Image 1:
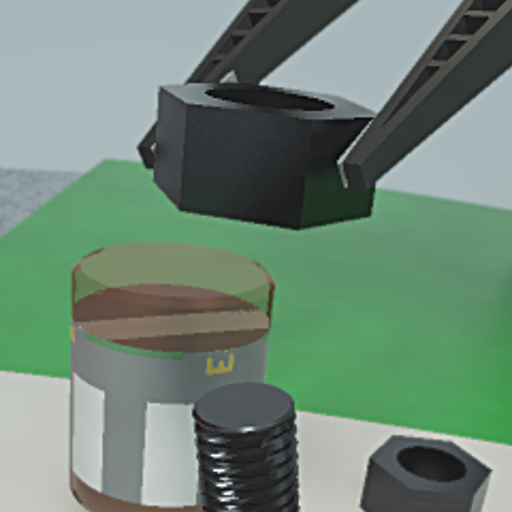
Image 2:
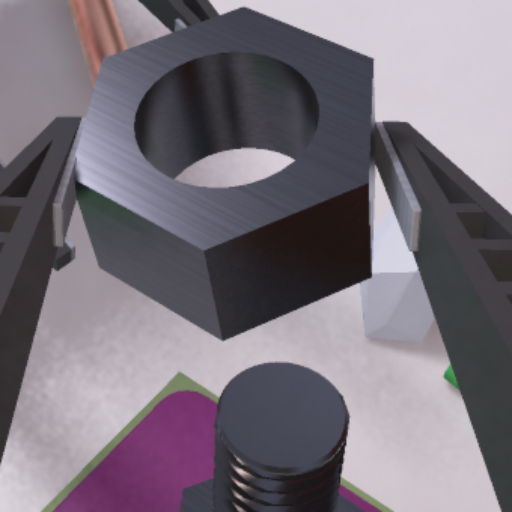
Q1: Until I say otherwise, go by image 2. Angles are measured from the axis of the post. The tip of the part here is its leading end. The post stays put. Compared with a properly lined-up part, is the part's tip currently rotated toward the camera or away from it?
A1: The tip is rotated 7.6° away from the camera.
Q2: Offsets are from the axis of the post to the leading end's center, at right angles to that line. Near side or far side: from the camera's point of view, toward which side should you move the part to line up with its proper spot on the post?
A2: Far side
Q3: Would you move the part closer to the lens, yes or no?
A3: No
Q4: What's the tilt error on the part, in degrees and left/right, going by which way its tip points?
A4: 7.2° right
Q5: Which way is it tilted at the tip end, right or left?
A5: right
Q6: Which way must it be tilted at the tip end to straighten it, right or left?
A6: left
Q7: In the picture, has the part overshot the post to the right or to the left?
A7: It has overshot to the left.
